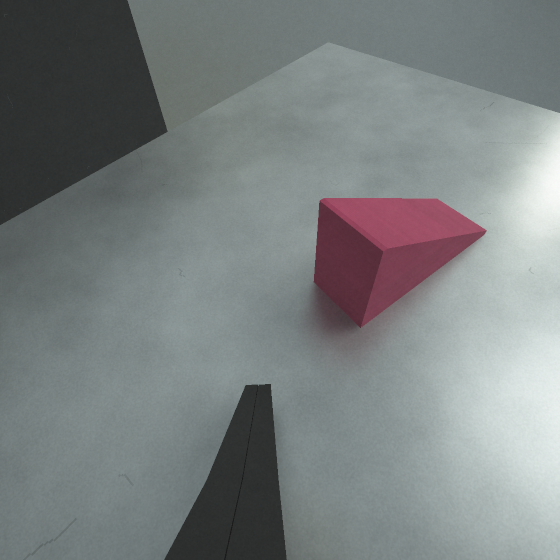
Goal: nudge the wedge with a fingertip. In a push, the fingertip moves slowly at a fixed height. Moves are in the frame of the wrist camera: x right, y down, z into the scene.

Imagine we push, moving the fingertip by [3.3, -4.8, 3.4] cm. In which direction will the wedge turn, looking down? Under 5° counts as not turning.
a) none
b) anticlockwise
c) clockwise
c

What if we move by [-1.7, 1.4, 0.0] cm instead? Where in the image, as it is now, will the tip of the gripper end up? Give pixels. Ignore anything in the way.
[210, 447]
